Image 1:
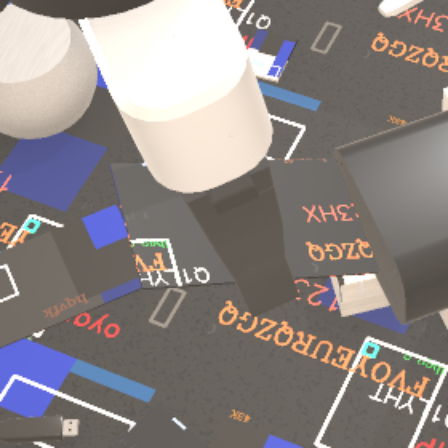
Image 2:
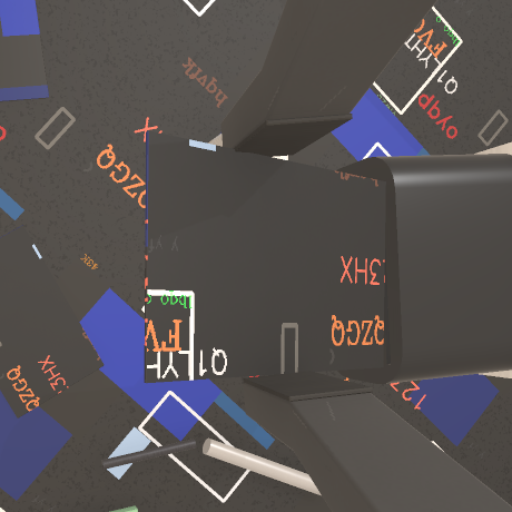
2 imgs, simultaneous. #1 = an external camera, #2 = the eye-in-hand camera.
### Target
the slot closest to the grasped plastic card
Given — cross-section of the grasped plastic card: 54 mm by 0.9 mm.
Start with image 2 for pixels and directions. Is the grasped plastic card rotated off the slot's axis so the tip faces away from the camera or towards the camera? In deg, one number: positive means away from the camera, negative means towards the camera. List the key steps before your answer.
If it were straight, the grasped plastic card would be seen about 53° from end-on
It's seen about 33° from end-on
Its back end leans 53 - 33 = 20° towards the camera, so its tip points away from the camera
=> 20
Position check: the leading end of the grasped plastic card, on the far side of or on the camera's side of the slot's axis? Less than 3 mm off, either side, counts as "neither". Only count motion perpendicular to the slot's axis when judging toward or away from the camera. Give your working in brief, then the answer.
Image 2: tip at (383, 274), slot at (384, 274)
Image 1: tip at (356, 214), slot at (368, 218)
Let g be the gap along the axis, d the offset away from image 2's camera, and s the offset downward in image 2
s ≈ 0.2 mm
In image 2 it looks 0.3 mm out along the axis: 0.8 g + 0.6 d = 0.3
In image 1 it looks 3.6 mm out along the axis: 0.98 g + 0.17 d - 0.11 s = 3.6
Solving: g = 4.7 mm, d = -5.8 mm
=> camera's side
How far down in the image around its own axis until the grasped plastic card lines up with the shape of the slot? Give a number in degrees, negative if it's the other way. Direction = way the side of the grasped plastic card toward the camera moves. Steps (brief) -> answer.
Across its tip, its midline runs from (382, 362) to (384, 186)
Matched to the slot, that would run from (382, 362) to (384, 186)
So it's rolled about 0°
=> 0
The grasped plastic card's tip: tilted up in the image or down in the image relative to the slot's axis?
down
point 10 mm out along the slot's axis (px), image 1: (343, 227)
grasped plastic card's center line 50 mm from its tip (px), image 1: (226, 220)
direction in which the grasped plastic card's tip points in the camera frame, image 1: [0.91, -0.07, 0.42]
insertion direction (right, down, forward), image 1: [0.93, -0.34, 0.16]
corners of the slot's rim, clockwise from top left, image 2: (378, 185), (382, 183), (390, 362), (386, 362)
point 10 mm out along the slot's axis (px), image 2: (355, 276)
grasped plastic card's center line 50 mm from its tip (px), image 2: (263, 266)
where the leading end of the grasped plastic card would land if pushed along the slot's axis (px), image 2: (397, 273)
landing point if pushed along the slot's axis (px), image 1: (368, 210)
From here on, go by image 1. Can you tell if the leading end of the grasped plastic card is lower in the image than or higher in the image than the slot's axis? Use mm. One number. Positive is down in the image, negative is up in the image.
-2.9
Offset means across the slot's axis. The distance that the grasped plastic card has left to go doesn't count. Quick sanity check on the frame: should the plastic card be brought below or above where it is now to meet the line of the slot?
Below
